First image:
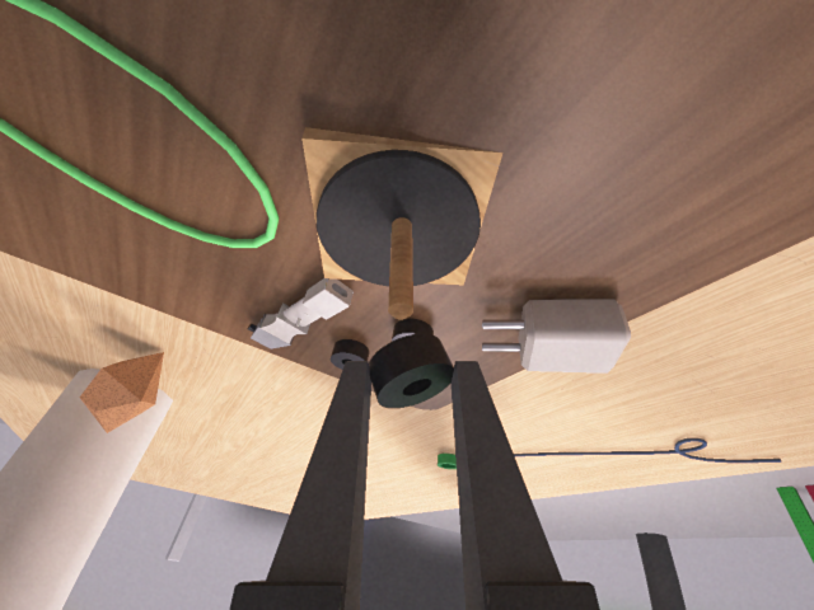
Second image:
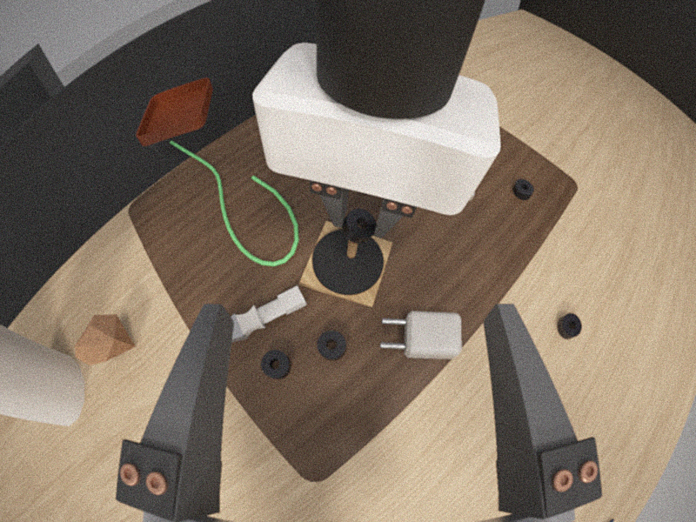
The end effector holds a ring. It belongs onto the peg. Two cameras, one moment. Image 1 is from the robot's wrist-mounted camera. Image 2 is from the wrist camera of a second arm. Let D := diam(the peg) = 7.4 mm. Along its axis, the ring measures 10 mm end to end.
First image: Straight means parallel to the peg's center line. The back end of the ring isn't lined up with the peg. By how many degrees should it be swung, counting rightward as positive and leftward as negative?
-20°
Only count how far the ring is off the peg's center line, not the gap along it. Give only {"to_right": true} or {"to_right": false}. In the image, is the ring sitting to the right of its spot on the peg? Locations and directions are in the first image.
{"to_right": true}
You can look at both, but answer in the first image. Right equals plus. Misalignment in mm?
1.4 mm
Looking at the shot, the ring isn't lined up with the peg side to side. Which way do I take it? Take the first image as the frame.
Left
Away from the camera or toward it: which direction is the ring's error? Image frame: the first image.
Away from the camera.
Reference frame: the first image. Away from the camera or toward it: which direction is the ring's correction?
Toward the camera.
